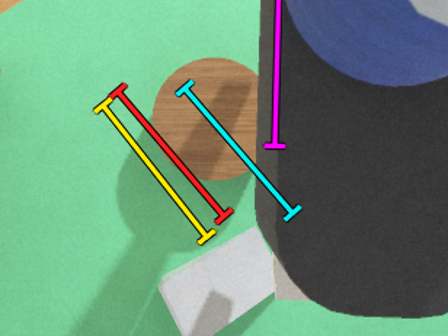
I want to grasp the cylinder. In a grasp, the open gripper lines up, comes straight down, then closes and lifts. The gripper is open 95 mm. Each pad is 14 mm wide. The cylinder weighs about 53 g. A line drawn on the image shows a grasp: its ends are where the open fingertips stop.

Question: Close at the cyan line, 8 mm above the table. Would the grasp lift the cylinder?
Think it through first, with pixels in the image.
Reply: Open fingertips: [184, 88] and [292, 213]
Way in: a finger hits the cylinder at [187, 70].
Answer: No.
